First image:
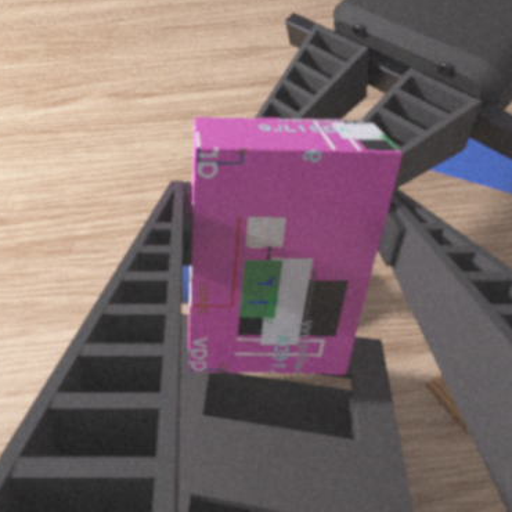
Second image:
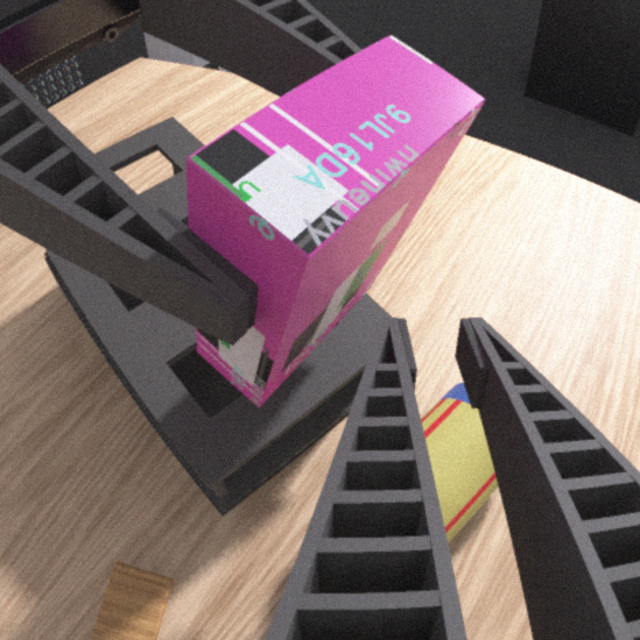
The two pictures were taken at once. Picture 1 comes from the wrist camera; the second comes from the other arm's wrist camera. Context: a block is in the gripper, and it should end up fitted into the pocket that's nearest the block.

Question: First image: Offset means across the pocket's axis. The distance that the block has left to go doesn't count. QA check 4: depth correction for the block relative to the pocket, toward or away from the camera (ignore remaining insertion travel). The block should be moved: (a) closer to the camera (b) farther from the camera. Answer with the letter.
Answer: a
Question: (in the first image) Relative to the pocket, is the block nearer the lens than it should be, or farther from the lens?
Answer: Farther
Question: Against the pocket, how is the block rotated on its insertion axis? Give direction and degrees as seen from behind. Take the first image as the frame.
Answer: Anticlockwise 10°
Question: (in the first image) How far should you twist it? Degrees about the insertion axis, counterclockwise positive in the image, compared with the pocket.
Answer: -10
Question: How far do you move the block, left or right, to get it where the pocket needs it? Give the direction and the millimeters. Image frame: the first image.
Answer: 7.2 mm right
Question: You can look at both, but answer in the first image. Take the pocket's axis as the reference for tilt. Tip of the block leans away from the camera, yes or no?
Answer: No
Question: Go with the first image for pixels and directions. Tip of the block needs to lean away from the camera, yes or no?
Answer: Yes
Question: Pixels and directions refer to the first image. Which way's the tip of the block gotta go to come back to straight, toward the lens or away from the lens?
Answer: Away
